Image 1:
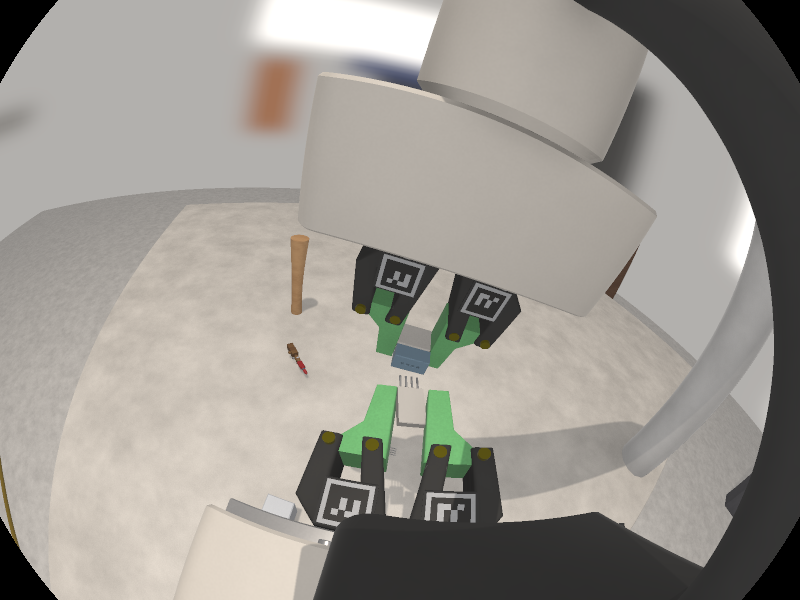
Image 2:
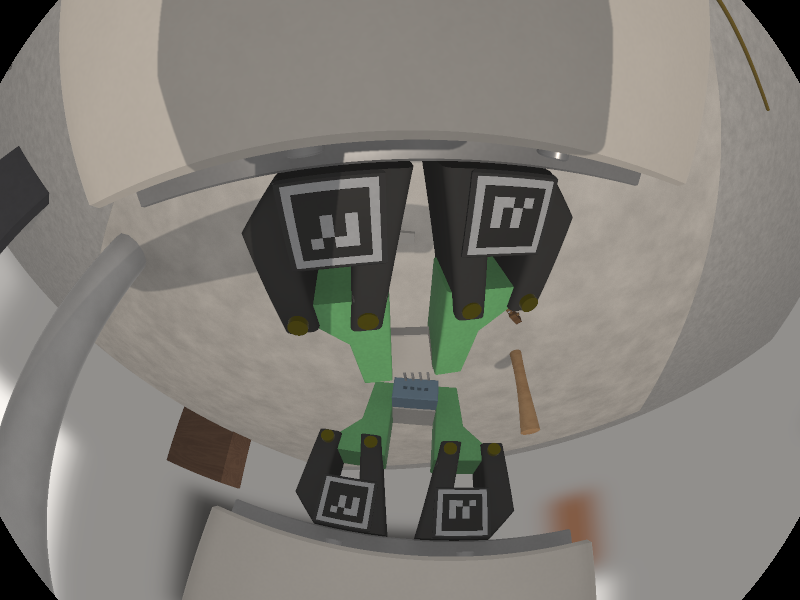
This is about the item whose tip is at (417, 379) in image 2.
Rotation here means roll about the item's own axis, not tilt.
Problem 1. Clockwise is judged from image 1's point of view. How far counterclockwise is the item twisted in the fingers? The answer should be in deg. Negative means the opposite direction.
-14
